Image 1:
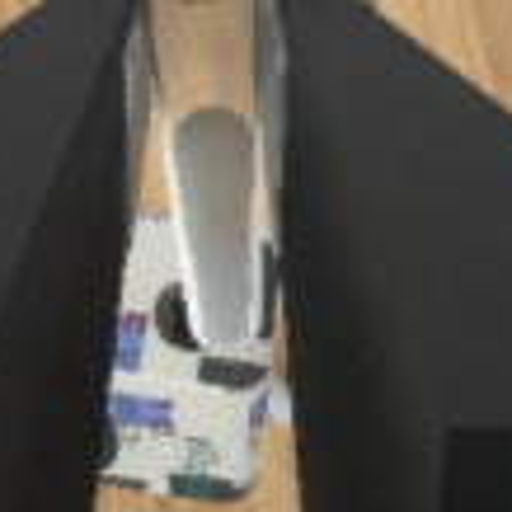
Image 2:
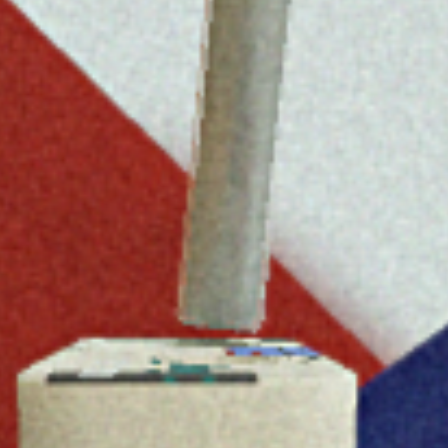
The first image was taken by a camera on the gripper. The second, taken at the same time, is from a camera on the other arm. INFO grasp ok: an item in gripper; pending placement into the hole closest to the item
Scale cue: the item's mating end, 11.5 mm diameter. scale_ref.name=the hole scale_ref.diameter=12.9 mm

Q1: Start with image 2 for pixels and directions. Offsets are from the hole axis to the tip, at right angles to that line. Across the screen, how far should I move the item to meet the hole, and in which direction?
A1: 1 mm to the left
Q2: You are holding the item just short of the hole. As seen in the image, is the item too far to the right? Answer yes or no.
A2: Yes
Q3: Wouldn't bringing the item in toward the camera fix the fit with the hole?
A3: Yes
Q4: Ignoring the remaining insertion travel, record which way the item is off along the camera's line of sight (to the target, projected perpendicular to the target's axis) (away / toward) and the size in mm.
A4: Away, 6 mm
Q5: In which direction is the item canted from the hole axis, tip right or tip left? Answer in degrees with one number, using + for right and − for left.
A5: -5
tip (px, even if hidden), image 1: (225, 318)
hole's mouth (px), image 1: (191, 313)
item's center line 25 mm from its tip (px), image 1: (220, 253)
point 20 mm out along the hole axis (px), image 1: (192, 252)
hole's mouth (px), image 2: (211, 343)
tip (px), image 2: (218, 326)
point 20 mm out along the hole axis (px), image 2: (212, 181)
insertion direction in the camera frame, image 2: [0.00, 0.98, 0.18]
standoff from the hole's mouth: 2 mm
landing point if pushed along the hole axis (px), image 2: (218, 341)
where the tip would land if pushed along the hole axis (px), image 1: (225, 324)
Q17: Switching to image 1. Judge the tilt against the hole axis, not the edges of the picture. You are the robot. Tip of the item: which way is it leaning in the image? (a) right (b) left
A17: a
